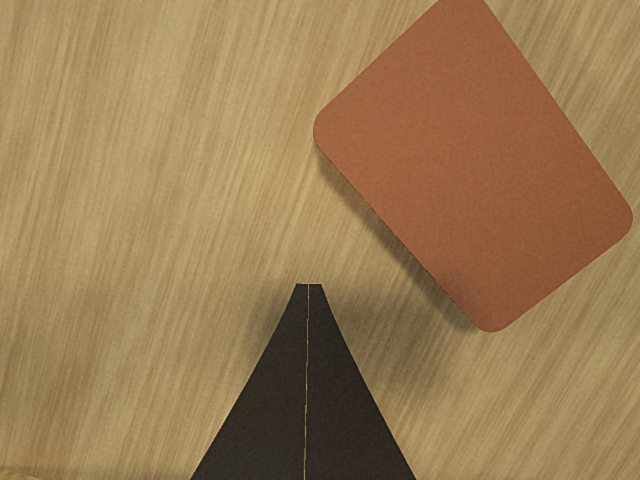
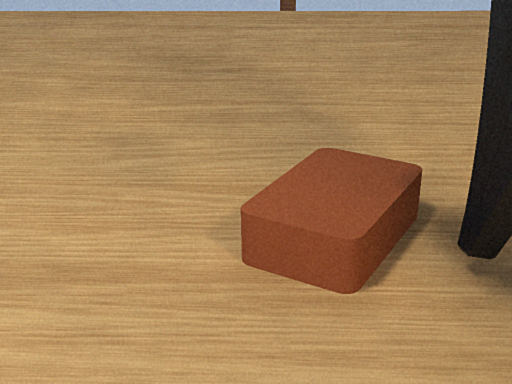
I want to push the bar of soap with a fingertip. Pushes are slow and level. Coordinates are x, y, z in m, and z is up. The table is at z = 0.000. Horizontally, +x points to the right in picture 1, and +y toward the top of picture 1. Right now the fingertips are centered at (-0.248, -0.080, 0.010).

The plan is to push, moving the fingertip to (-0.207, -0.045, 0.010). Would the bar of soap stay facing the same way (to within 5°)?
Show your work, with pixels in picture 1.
The push goes from (308, 297) to (428, 200).
In picture 1, it goes mostly right.
The center of mass is at (461, 174). Projected to the push's height, it's at (457, 173).
The push's line passes through the center of mass.
Pushing right, through the center of mass, slides it with almost no turn.
Answer: Yes

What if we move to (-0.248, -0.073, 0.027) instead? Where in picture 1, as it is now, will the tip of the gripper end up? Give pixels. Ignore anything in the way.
(307, 296)

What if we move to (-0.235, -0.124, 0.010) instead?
(343, 403)
